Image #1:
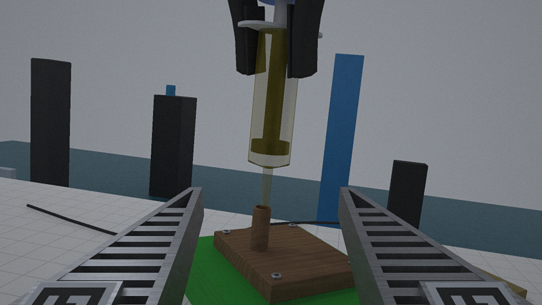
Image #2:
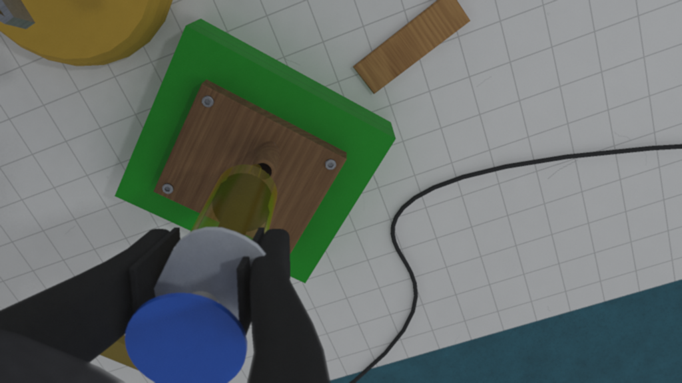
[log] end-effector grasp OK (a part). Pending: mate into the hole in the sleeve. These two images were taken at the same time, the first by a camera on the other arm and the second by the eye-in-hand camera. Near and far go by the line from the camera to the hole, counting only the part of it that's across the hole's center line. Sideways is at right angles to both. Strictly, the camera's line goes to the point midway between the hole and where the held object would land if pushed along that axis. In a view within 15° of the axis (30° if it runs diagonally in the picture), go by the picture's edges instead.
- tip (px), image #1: [264, 205]
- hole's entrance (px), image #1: [262, 207]
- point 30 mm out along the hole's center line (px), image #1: [267, 153]
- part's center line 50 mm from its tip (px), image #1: [273, 113]
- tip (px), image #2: [256, 168]
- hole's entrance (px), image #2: [262, 171]
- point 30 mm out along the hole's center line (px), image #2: [251, 202]
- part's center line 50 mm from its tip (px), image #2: [233, 226]
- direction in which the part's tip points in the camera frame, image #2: [0.00, -0.41, 0.91]
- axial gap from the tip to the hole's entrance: 1.6 mm
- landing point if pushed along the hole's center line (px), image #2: [256, 167]
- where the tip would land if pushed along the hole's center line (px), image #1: [264, 208]

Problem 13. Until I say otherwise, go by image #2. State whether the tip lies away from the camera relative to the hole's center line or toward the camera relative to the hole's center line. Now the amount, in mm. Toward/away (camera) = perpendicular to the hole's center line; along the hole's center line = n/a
toward, 0.8 mm

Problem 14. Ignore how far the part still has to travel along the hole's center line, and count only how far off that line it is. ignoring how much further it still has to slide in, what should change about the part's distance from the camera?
make it farther

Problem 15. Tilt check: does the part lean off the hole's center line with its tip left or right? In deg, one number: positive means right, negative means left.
0

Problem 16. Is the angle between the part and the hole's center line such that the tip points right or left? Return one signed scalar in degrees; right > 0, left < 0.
0

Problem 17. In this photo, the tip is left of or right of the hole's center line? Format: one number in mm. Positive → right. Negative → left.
-2.9

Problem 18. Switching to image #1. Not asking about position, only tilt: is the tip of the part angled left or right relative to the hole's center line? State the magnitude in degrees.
0°
